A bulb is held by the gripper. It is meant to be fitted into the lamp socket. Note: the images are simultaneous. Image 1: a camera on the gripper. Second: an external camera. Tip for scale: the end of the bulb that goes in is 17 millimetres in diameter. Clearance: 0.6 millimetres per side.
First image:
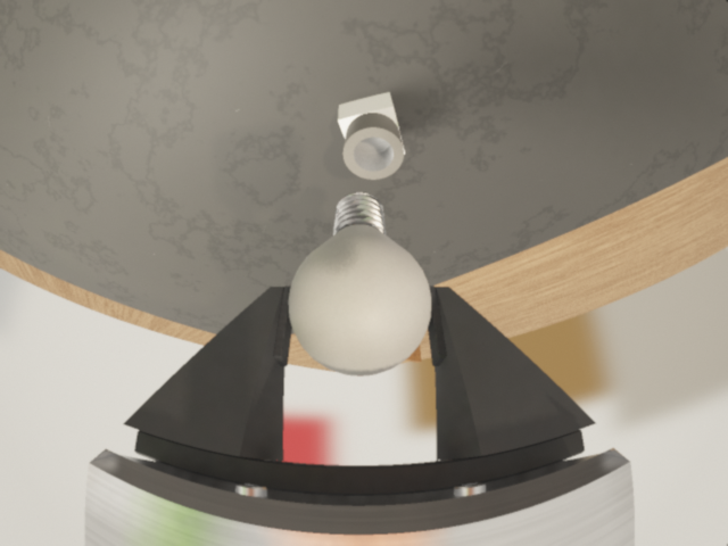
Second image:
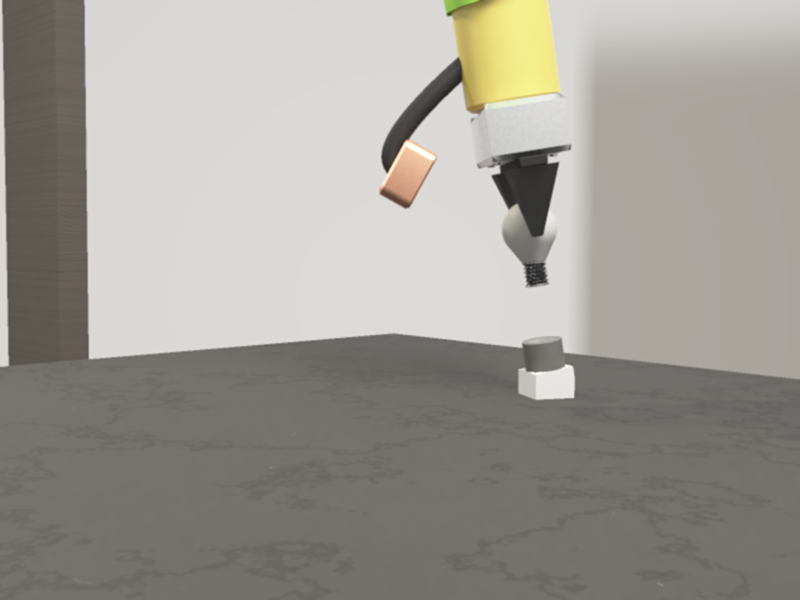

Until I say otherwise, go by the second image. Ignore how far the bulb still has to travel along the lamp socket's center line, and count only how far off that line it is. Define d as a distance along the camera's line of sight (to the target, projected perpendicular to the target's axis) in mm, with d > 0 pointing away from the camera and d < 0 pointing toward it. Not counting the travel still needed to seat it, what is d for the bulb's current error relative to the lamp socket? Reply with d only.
-5.2
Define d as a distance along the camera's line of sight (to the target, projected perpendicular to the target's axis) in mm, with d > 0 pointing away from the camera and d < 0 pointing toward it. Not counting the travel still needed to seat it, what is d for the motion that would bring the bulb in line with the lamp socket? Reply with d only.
5.2
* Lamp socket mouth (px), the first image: x=373, y=154
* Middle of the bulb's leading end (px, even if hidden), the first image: x=359, y=209
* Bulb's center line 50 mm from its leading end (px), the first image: x=360, y=343
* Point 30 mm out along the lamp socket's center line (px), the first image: x=374, y=193
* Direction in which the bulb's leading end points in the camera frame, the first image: [0.00, -0.79, 0.61]
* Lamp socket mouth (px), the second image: x=541, y=340
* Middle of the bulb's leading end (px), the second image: x=537, y=285
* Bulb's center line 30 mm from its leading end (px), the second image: x=531, y=241
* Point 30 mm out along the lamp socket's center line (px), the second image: x=535, y=297
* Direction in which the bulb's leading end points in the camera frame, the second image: [0.16, 0.98, 0.09]
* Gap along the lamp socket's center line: 38.5 mm
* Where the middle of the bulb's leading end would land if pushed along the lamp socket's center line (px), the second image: x=544, y=341
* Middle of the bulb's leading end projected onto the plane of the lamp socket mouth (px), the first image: x=361, y=157
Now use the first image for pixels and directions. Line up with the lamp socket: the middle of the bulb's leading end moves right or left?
Right
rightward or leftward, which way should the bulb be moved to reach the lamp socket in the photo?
rightward
